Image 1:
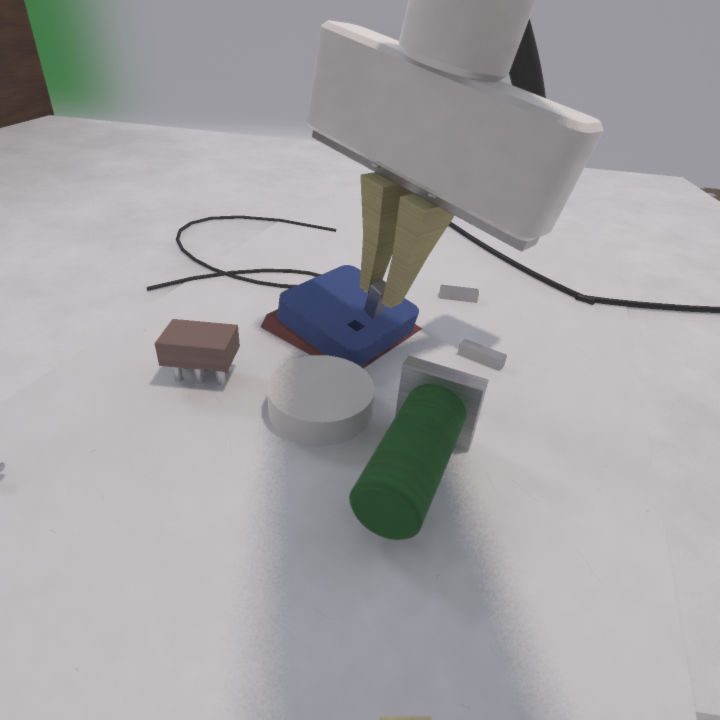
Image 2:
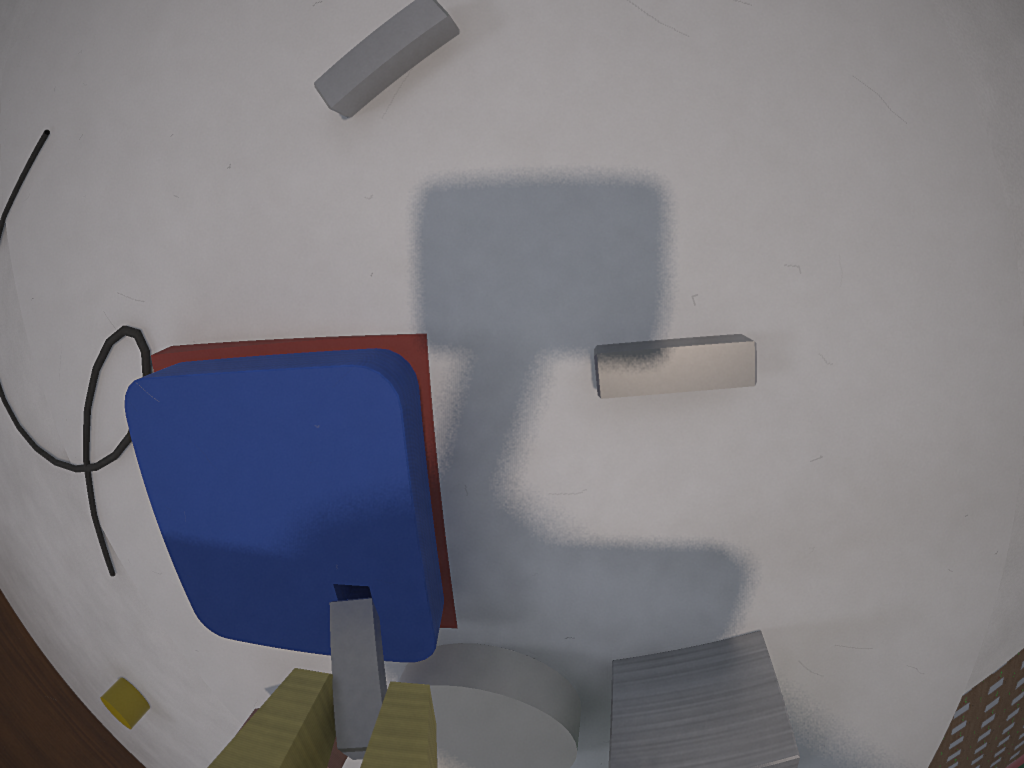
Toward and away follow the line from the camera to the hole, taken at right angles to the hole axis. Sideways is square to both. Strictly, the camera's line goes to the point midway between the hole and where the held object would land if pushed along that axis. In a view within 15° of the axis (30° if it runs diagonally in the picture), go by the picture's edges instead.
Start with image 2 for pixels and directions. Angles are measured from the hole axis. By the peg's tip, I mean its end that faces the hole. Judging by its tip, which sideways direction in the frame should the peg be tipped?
Right

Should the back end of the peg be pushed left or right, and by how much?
Left, 21.4°

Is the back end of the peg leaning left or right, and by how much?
Right, 21.4°

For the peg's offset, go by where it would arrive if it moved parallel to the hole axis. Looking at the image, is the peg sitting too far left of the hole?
No

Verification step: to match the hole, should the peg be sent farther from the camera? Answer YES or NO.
YES

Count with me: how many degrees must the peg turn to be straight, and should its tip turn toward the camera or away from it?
12.1 degrees, away from the camera.

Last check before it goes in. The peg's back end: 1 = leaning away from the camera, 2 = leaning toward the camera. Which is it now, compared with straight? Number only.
1
